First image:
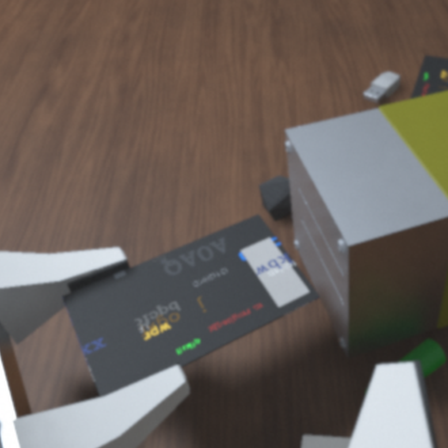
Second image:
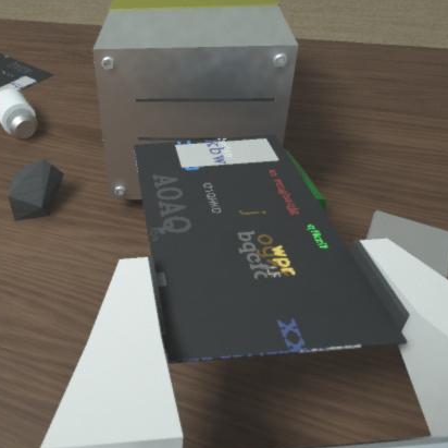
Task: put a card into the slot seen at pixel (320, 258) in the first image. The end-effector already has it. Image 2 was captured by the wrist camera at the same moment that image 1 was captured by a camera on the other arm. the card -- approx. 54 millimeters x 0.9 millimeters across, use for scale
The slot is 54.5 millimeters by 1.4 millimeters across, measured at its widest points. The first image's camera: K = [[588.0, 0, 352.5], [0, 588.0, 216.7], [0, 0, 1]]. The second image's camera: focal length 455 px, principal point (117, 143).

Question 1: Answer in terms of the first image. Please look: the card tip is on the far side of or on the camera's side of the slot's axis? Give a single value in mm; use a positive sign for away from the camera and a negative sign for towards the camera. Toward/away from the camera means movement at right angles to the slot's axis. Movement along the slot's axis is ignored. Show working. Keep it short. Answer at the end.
The first image: tip at (287, 253), slot at (320, 258)
The second image: tip at (204, 140), slot at (203, 139)
Let g be the gap along the axis, d the offset away from the first image's camera, and s the offset downward in the first image
s ≈ -6.2 mm
In the first image it looks 12.9 mm out along the axis: 0.98 g + 0.21 d = 12.9
In the second image it looks 0.5 mm across the axis (right is positive): -0.7 d + 0.71 s = 0.5
Solving: g = 14.7 mm, d = -7.0 mm
Final answer: -7.0

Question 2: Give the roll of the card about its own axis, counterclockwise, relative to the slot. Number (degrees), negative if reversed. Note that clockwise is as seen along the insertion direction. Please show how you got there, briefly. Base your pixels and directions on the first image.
Across its tip, its midline runs from (260, 216) to (318, 294)
Matched to the slot, that would run from (260, 217) to (318, 293)
So it's rolled about 2° clockwise
Final answer: -2

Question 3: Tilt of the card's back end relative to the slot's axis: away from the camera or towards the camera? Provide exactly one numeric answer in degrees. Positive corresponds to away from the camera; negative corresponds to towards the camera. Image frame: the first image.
-7

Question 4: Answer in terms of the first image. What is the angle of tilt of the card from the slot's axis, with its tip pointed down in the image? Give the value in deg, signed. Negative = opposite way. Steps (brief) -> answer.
Tip at (287, 253)
50 mm back along its center line: (175, 304)
If it were straight, that would be at (168, 287)
The difference has a component of 18.0 px down in the image
At about 2.53 px/mm, that's 18.0 / 2.53 = 7.1 mm
Its back end leans asin(7.1 / 50) = 8° that way, so its tip points up in the image
Final answer: -8
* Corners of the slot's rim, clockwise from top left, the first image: (301, 218), (342, 301), (342, 303), (301, 220)
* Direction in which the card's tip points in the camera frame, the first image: [0.84, -0.38, 0.39]
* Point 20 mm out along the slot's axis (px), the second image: (204, 168)
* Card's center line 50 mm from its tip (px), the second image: (242, 235)
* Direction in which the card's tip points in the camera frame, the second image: [-0.06, -0.56, 0.83]
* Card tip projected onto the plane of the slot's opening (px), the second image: (203, 120)
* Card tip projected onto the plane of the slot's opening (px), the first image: (320, 243)

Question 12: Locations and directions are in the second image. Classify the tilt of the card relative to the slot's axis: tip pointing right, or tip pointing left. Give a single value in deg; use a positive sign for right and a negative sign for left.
-11
